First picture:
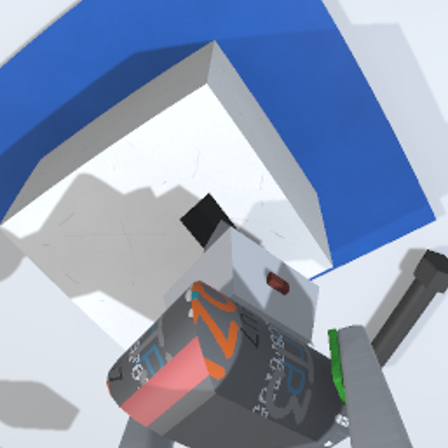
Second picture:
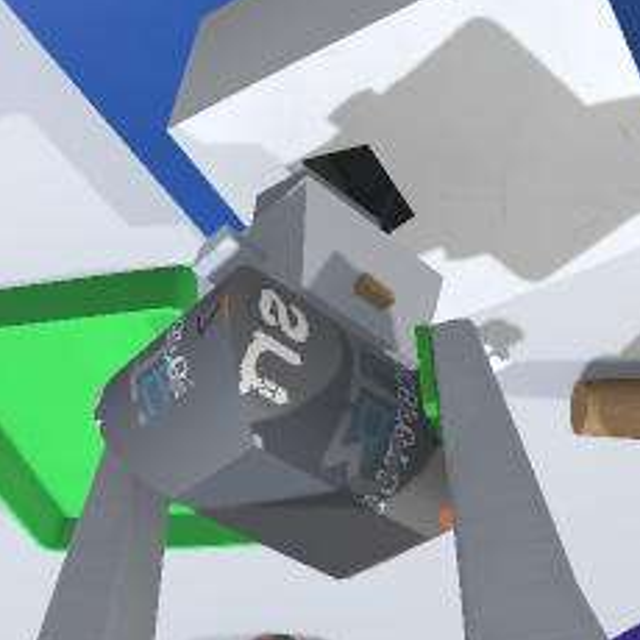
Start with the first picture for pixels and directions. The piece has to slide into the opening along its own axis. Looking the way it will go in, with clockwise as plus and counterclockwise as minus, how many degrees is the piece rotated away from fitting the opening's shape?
-17°
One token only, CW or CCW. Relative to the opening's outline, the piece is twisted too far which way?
CCW
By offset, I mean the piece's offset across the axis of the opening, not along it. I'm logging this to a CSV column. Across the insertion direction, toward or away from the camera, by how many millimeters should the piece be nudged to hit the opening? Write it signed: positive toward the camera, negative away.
1
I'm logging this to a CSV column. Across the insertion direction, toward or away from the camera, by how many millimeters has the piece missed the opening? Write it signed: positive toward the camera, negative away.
-1
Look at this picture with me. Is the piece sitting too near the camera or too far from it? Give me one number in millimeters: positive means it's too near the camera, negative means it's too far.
-1 mm
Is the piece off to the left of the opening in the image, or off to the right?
It's off to the right.
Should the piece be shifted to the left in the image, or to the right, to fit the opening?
It should be shifted to the left.
